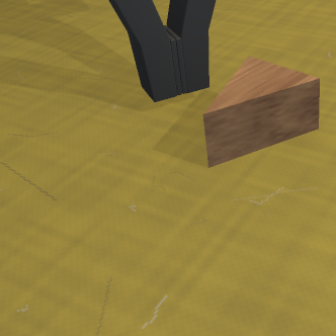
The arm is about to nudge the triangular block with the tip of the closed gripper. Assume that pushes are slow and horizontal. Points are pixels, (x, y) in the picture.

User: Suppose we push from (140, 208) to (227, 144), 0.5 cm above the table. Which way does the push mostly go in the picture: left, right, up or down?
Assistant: right

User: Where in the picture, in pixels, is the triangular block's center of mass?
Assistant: (259, 107)

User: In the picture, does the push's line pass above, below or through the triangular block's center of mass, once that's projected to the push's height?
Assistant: Through it

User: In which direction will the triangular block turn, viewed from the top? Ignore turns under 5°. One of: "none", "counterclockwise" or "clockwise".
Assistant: none
